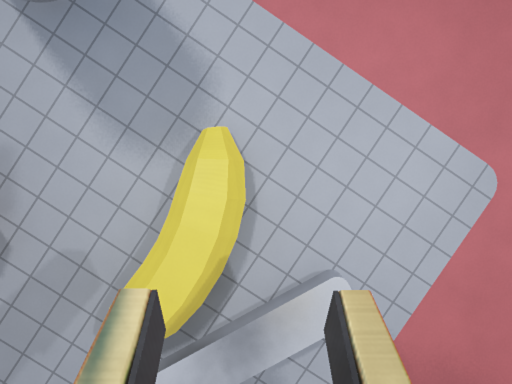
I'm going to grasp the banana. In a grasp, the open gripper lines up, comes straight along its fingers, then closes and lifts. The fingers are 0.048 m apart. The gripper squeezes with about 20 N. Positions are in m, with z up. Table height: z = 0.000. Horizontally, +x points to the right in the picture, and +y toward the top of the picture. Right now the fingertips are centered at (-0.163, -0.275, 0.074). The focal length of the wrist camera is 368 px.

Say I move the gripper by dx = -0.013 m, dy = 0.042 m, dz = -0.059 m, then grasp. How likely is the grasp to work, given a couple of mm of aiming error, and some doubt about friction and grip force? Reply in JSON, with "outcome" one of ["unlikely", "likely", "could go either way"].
{"outcome": "could go either way"}
